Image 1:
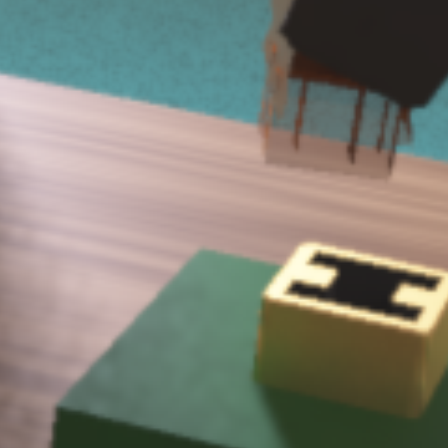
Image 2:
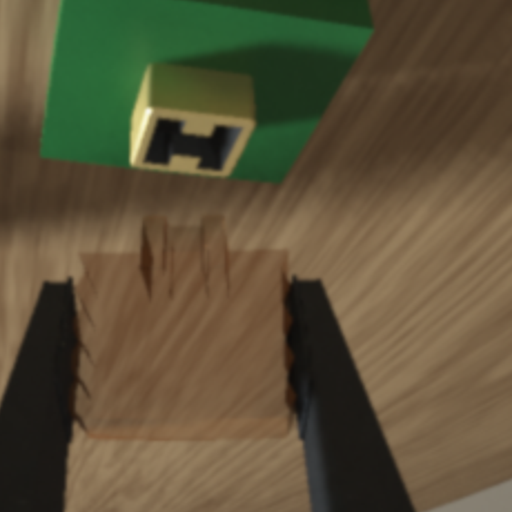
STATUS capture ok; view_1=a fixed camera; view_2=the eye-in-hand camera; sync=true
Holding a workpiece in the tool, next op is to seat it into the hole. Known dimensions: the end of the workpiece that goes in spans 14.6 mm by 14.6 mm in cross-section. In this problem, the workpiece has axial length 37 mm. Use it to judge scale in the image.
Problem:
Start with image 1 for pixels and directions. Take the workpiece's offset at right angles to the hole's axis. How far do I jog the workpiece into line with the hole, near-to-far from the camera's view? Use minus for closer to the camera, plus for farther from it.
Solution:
-1 mm
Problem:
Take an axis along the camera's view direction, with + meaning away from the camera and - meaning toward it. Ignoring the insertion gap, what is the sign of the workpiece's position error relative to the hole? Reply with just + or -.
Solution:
+
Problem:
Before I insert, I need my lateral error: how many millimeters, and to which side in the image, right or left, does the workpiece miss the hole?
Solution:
7 mm, left
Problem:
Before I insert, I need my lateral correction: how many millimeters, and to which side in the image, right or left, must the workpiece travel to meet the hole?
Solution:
7 mm, right
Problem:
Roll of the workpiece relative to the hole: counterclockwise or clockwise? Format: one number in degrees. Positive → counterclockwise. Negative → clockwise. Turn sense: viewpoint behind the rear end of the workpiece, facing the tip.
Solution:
18
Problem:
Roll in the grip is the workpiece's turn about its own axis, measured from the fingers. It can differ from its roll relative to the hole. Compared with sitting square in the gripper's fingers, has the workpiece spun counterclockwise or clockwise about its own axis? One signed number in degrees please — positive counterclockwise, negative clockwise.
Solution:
6
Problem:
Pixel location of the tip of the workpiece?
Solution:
[322, 154]
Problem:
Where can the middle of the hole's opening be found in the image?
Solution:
[364, 285]
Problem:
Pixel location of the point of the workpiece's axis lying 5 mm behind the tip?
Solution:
[329, 113]
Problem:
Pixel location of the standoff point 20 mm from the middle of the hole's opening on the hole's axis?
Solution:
[387, 124]
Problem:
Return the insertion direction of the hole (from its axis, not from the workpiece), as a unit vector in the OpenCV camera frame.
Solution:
[-0.11, 0.96, 0.26]
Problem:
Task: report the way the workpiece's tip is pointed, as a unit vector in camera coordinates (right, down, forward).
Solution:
[-0.15, 0.96, 0.22]
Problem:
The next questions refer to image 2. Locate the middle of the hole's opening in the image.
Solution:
[191, 145]
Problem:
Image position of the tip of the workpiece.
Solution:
[187, 234]
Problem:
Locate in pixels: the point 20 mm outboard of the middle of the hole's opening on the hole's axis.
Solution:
[192, 241]
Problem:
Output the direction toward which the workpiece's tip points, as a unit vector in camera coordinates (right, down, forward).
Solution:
[-0.02, -0.74, 0.67]
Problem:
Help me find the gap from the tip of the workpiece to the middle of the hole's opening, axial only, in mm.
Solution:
15
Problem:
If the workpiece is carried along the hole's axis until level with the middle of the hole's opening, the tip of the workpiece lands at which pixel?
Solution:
[186, 165]
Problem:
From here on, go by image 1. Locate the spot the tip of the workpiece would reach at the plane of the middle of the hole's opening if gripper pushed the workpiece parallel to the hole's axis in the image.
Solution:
[306, 274]
